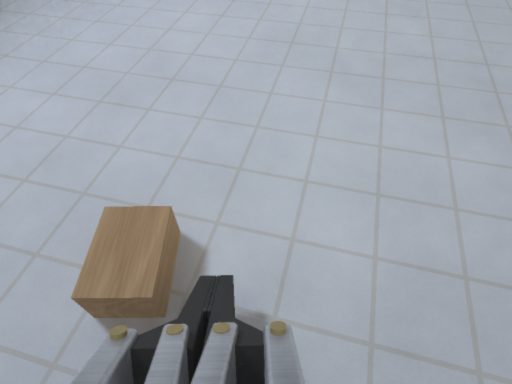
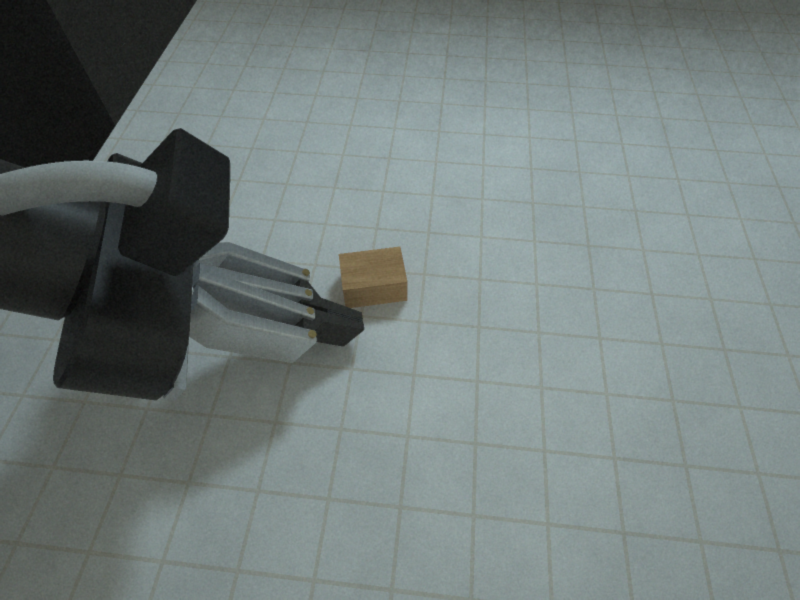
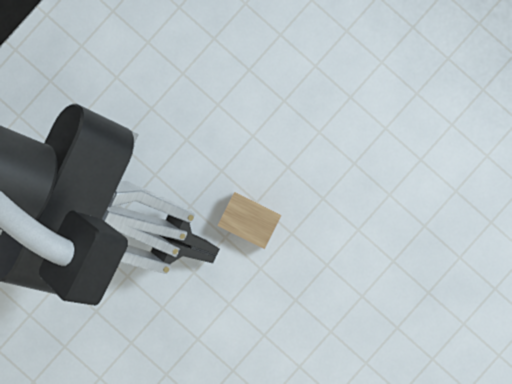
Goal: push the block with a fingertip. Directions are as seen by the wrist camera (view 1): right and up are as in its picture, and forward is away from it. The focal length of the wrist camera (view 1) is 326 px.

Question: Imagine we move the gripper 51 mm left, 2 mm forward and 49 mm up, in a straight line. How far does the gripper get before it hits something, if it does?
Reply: About 22 mm

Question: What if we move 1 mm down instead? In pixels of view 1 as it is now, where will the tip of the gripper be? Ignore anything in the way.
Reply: (217, 303)
